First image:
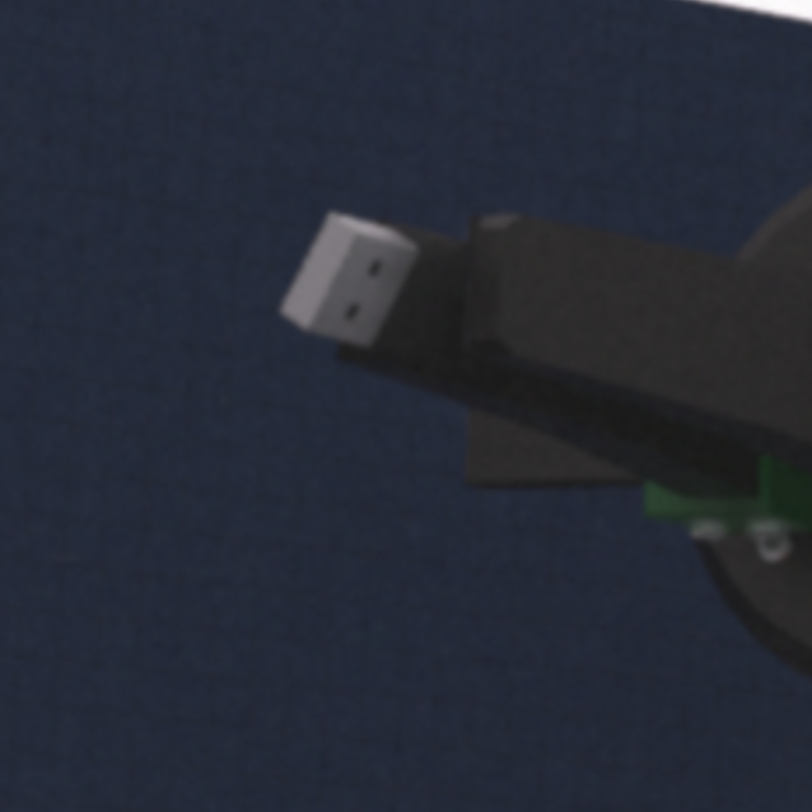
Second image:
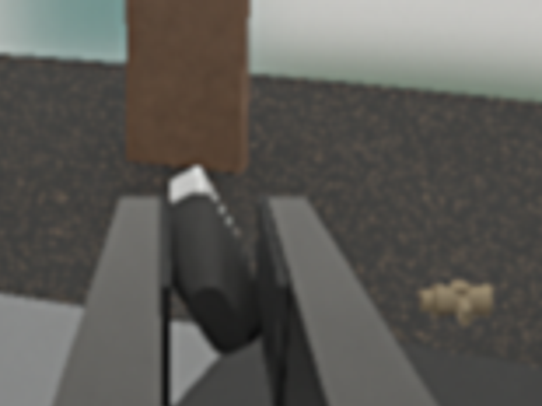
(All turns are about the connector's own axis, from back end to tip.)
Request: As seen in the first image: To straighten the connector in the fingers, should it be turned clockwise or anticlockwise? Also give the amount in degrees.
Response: 29.6° anticlockwise

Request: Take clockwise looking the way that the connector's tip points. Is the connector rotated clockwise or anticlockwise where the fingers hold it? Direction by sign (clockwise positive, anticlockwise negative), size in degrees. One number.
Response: -29.6

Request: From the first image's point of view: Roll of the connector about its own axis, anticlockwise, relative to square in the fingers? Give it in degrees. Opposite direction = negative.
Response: -29.6

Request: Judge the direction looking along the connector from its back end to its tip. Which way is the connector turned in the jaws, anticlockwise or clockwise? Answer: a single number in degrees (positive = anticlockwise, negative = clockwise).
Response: 29.6
